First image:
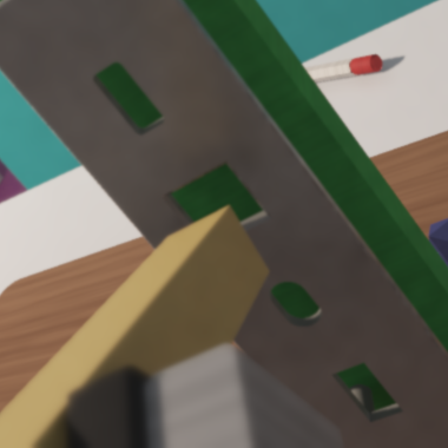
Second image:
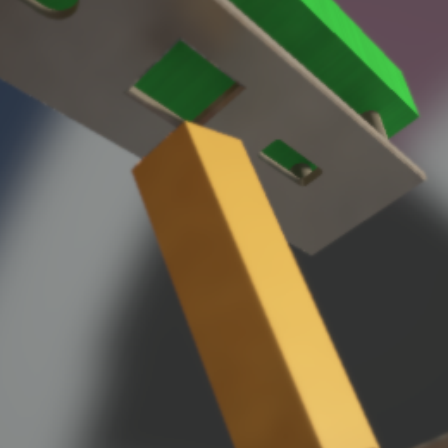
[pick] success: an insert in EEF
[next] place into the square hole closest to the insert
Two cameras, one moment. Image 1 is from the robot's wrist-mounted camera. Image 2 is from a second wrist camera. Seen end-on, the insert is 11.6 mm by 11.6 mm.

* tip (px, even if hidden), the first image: [218, 252]
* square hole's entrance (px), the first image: [216, 207]
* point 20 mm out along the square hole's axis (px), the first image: [211, 283]
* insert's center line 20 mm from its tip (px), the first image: [181, 303]
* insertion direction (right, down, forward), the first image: [0.20, -0.48, 0.85]
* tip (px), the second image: [185, 151]
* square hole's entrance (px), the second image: [185, 90]
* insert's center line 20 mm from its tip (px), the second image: [235, 271]
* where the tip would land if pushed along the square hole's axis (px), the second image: [181, 93]
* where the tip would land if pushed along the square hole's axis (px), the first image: [221, 204]

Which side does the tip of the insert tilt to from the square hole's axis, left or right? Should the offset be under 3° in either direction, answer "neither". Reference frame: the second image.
left

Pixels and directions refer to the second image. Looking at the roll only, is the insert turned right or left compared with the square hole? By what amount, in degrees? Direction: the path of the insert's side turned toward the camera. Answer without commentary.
0°

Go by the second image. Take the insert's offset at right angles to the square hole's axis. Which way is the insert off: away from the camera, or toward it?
away

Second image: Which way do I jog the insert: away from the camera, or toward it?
toward

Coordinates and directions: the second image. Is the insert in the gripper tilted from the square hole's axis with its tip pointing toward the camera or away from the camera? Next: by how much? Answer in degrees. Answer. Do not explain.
toward, 14°

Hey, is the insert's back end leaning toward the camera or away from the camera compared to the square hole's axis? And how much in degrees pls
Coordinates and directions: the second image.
away, 14°

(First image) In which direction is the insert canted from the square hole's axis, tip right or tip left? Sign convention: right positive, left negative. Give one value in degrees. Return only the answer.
+13

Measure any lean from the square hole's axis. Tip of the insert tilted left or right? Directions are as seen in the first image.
Right
